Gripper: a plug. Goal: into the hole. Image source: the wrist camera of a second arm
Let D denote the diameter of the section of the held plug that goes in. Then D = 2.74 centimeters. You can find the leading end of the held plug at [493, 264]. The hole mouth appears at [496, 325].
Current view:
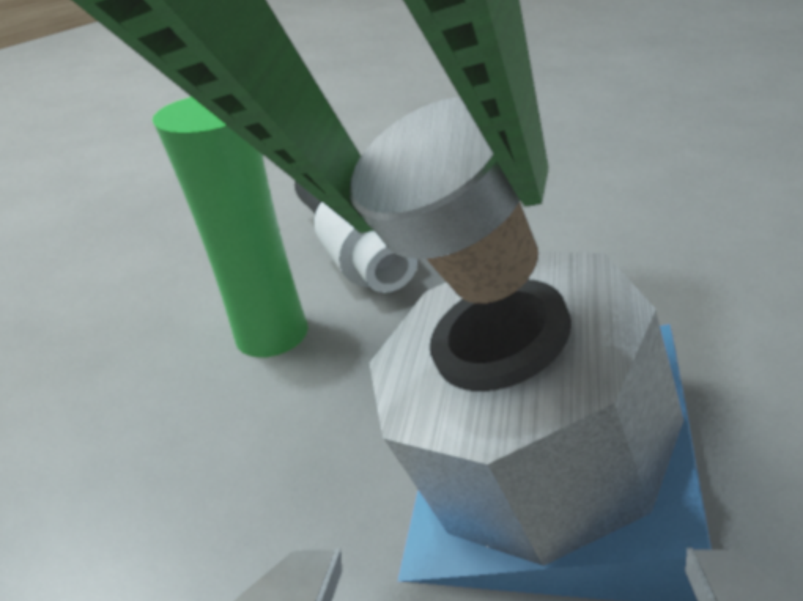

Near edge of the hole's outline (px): [509, 356]
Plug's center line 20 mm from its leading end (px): [461, 211]
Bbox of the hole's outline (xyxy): [447, 291, 546, 363]
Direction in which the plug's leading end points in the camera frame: [0.38, 0.61, 0.69]
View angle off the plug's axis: 47 degrees
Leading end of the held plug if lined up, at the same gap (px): [475, 277]
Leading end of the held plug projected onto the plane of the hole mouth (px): [513, 312]

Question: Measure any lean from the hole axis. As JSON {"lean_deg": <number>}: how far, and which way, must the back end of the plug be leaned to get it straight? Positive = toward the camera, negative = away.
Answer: {"lean_deg": -10}

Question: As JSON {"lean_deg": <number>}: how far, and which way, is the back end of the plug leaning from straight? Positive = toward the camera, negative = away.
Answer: {"lean_deg": 10}

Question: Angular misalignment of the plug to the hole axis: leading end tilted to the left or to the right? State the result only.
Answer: Right

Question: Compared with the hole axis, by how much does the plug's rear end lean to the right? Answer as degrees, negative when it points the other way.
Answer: -6
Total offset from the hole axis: 6.1 mm
